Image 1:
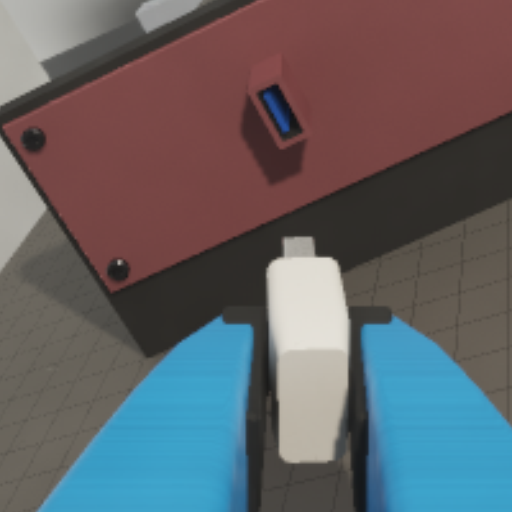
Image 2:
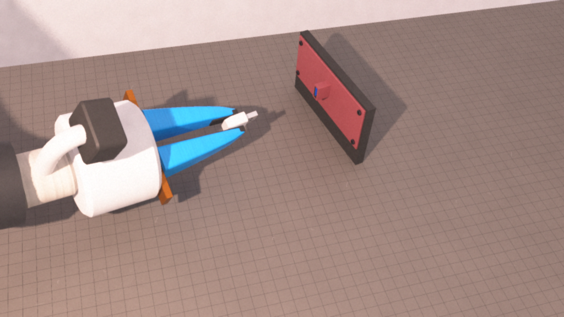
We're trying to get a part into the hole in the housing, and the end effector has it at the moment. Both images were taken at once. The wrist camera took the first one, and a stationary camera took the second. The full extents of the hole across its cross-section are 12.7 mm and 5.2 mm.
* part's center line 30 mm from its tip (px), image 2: (226, 126)
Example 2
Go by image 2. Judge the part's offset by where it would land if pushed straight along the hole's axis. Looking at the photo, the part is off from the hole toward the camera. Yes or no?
Yes
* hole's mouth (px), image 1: (280, 112)
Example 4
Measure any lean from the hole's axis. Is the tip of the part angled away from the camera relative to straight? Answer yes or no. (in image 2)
yes
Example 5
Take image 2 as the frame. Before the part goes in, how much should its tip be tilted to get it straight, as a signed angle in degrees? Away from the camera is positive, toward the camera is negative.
-3°
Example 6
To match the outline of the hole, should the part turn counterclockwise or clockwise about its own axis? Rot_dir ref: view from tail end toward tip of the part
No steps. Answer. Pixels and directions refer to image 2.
counterclockwise
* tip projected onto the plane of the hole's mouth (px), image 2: (317, 95)
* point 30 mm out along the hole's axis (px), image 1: (275, 175)
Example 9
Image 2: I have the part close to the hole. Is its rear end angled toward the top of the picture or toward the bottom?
Bottom
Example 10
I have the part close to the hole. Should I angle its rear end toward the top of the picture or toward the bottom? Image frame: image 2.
Top
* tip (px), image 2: (255, 115)
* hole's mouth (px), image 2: (315, 92)
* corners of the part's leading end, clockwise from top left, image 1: (282, 236), (313, 235), (312, 307), (283, 308)
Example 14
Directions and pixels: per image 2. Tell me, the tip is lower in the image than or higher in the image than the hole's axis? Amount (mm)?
lower, 3.7 mm
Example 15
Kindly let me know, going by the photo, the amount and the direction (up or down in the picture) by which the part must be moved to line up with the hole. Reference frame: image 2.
Up, 3.7 mm
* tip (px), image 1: (298, 272)
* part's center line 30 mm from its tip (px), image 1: (312, 397)
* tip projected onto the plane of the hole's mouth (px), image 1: (300, 104)
